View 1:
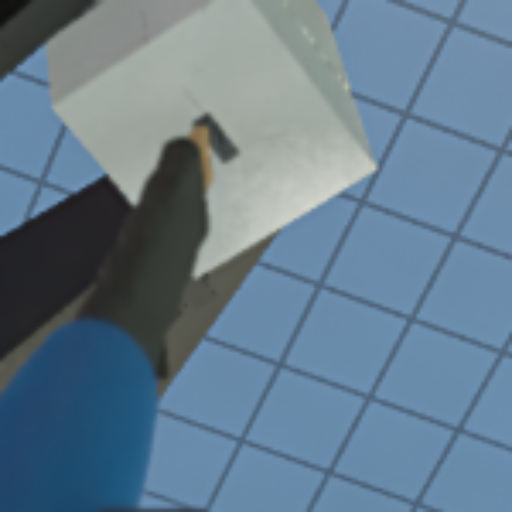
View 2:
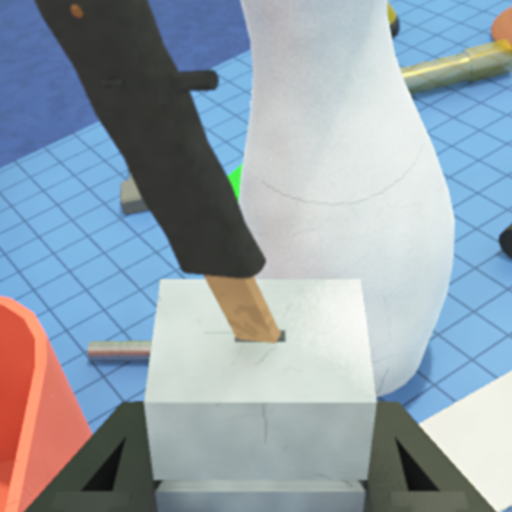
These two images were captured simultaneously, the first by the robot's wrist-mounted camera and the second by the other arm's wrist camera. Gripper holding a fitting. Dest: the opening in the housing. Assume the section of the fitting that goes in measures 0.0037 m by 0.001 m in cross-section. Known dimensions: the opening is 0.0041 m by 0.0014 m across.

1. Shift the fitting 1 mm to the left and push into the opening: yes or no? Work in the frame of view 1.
No. That move goes the wrong way. Swing the fitting's rear end 11° to the right and 16° further from the camera, pivoting on its tip. Twist it 26° anticlockwise, as seen from its rear end. Move the fitting 1 mm to the right. Then guide it straight in.
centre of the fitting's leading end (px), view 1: [203, 152]
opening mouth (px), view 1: [216, 138]
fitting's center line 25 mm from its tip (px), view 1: [143, 285]
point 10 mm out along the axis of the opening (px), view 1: [233, 219]
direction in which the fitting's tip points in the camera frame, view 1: [0.24, -0.38, 0.89]
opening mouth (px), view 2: [260, 336]
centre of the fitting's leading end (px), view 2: [258, 336]
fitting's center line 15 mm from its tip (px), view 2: [186, 193]
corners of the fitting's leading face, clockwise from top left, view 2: [241, 329], [281, 334], [276, 344], [236, 338]
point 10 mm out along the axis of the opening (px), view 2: [260, 236]
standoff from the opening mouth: 1 mm
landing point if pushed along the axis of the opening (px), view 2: [258, 345]
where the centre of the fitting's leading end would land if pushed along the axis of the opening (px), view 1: [201, 145]
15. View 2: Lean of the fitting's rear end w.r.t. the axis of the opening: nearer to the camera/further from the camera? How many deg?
4° nearer
